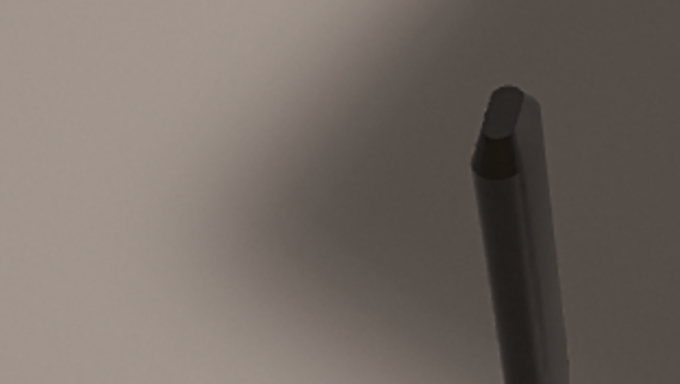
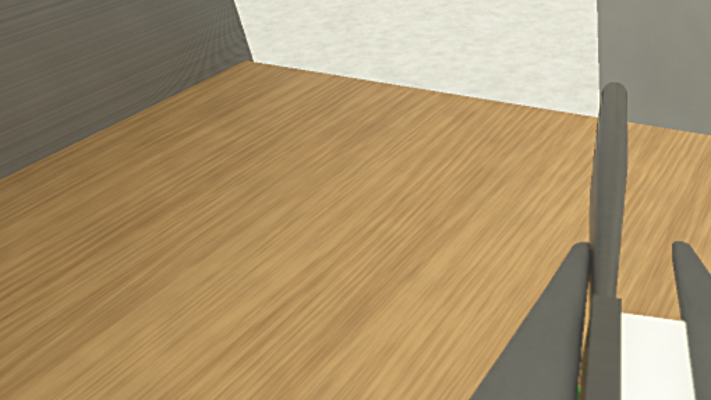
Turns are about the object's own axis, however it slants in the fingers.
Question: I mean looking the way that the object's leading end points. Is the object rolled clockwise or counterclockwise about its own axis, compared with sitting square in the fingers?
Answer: clockwise

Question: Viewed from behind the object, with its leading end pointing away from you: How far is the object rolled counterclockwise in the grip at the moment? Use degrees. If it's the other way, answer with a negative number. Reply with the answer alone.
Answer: -10

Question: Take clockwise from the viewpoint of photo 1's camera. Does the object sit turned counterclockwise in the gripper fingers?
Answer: yes
